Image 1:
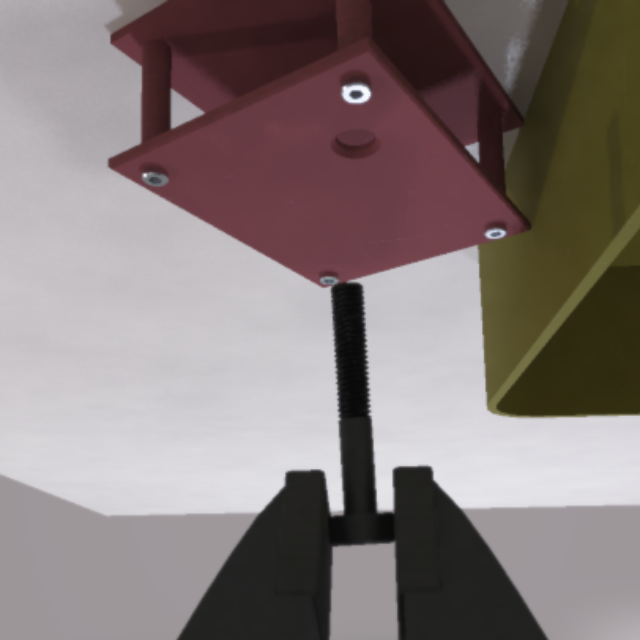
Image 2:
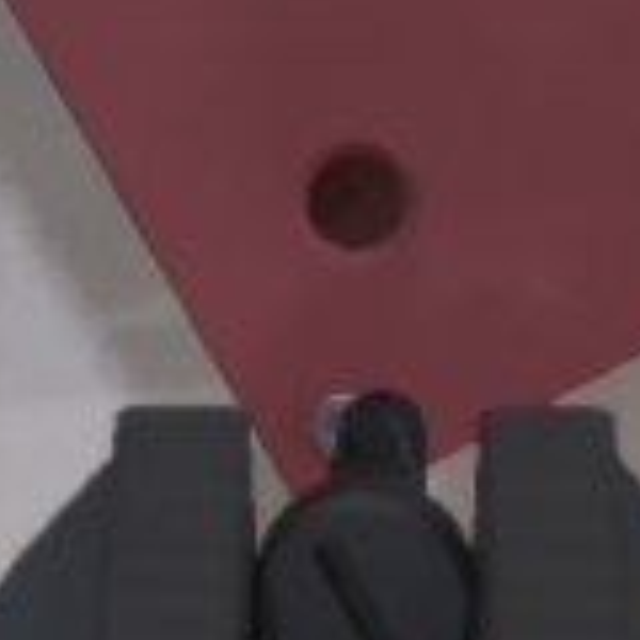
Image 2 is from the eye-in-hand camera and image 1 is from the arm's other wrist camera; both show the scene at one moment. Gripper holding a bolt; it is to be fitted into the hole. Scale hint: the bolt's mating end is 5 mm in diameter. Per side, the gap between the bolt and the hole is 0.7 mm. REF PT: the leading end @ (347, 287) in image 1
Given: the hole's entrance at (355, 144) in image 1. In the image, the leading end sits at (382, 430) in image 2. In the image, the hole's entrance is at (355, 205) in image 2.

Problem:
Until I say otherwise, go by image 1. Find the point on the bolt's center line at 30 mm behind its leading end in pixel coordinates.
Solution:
(359, 492)
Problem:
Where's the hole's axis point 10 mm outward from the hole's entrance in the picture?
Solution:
(357, 202)
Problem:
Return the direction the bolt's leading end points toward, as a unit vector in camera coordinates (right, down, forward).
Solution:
[-0.06, -0.99, 0.09]
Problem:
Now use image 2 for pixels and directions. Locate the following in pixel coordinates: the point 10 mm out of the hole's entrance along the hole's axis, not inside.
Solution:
(354, 233)
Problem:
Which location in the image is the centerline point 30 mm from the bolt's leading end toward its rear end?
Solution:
(367, 564)
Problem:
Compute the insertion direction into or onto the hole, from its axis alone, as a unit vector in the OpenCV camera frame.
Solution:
[0.01, -0.25, 0.97]
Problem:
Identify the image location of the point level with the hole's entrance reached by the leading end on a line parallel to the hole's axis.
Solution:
(380, 324)
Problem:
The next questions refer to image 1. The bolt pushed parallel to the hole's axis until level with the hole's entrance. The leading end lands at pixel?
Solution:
(342, 115)
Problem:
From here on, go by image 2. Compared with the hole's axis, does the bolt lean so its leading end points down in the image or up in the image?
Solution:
Down
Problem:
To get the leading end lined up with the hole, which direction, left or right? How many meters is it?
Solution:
Left, 0.0016 m
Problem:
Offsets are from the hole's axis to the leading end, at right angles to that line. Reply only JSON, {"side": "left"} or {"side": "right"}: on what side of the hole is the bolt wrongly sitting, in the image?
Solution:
{"side": "right"}
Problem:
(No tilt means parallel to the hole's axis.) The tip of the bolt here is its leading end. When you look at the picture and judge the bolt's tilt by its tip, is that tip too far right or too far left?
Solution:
The tip is too far right.
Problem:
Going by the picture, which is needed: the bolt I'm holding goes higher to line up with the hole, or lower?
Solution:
higher
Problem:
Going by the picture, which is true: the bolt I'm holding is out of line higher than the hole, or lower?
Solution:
lower
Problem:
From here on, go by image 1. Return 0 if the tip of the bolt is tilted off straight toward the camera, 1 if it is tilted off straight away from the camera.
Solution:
0
